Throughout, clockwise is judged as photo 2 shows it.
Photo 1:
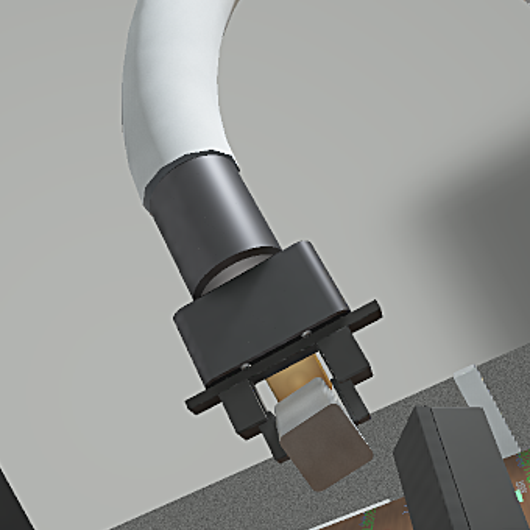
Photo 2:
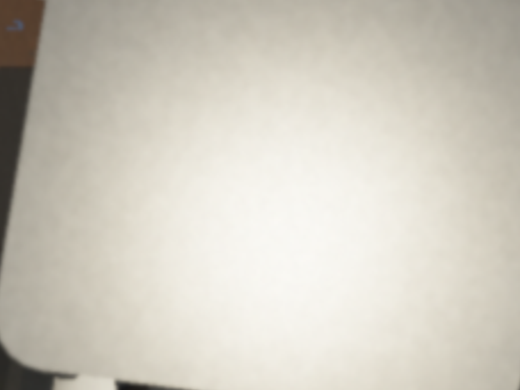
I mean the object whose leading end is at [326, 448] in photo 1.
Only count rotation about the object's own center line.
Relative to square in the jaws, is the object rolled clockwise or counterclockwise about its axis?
clockwise
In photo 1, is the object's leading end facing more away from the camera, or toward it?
toward
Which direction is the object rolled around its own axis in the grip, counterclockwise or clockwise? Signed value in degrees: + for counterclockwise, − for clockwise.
-7
